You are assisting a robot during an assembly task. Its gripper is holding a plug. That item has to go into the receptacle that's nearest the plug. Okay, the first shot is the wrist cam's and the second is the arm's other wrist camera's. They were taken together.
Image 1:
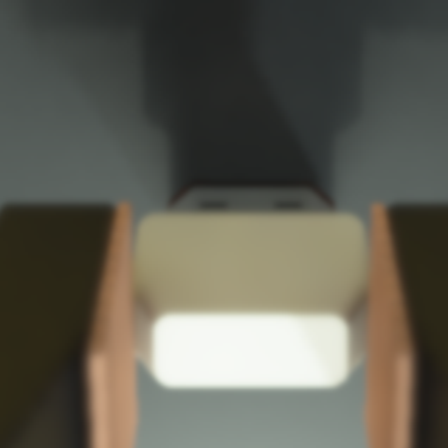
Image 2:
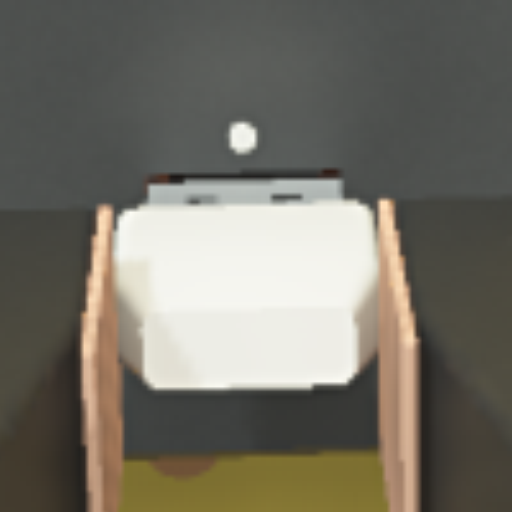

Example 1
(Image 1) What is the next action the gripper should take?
It's lined up and straight, so guide it straight in.
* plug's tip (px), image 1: (251, 212)
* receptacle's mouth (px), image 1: (251, 207)
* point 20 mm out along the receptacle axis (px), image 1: (249, 303)
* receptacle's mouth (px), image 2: (244, 203)
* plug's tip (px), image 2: (244, 209)
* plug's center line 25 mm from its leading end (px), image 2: (248, 335)
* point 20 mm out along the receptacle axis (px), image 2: (249, 301)
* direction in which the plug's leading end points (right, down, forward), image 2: [-0.01, -0.29, 0.96]
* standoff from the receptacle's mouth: 1.2 mm
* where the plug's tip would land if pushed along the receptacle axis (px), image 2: (244, 203)
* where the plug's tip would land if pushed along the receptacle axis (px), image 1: (251, 207)
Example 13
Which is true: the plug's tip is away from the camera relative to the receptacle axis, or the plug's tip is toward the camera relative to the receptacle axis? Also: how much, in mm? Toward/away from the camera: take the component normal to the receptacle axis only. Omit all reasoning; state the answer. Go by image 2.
0.0 mm
